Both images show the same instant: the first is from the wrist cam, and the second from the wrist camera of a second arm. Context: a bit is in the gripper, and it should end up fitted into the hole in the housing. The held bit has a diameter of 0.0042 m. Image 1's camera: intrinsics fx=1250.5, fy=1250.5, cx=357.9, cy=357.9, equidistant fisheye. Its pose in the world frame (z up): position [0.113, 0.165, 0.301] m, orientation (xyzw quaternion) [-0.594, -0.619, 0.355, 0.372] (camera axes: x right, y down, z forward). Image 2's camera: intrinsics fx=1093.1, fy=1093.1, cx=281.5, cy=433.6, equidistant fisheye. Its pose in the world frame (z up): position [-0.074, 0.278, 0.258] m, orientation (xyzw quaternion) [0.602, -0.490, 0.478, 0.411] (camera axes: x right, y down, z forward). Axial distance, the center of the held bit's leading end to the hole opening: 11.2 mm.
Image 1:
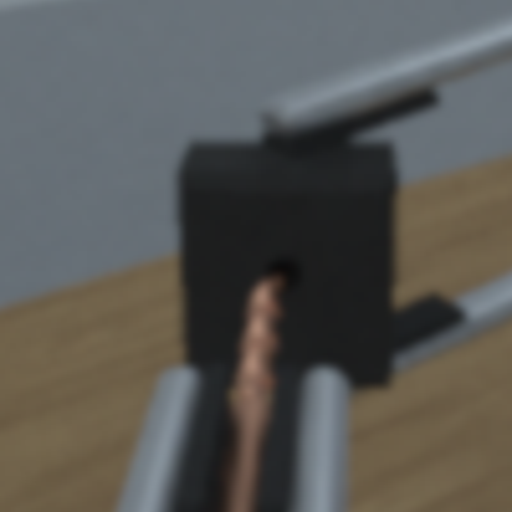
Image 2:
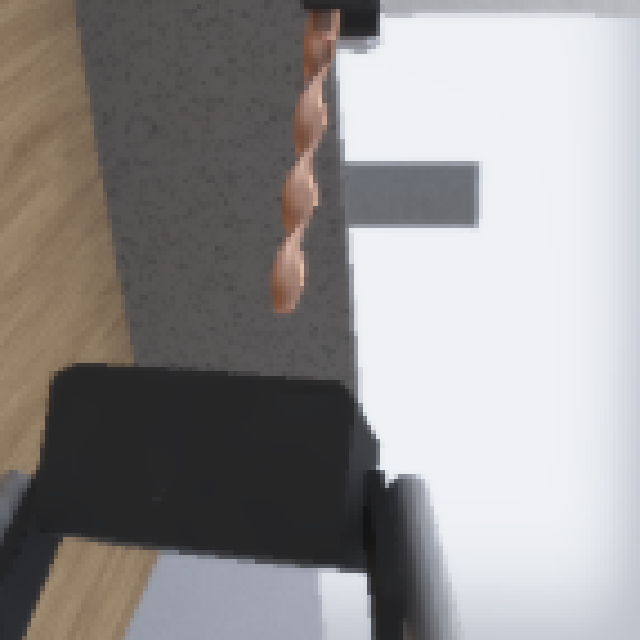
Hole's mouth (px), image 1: [284, 274]
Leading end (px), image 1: [269, 289]
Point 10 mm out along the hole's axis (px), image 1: [281, 301]
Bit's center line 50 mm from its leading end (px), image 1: [246, 471]
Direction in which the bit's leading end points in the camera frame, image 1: [-0.02, -0.40, 0.92]
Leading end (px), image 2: [283, 310]
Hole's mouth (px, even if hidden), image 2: [251, 396]
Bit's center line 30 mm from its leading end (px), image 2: [314, 88]
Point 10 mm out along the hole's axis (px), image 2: [261, 315]
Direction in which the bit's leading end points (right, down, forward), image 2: [-0.13, 0.98, -0.12]
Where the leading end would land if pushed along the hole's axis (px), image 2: [272, 400]
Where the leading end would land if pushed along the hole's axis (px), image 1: [273, 259]

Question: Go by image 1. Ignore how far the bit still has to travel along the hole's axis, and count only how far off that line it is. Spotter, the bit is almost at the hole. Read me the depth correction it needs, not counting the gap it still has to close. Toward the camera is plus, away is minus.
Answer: -2.0 mm

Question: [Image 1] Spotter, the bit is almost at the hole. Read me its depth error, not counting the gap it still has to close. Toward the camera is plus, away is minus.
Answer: +2.0 mm

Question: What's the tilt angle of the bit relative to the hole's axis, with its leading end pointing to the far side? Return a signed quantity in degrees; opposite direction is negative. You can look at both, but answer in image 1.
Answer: 1

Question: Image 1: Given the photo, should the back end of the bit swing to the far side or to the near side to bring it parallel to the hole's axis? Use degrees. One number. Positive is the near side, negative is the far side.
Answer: -1

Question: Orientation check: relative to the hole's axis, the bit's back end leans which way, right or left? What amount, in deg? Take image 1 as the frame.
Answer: Right, 1°
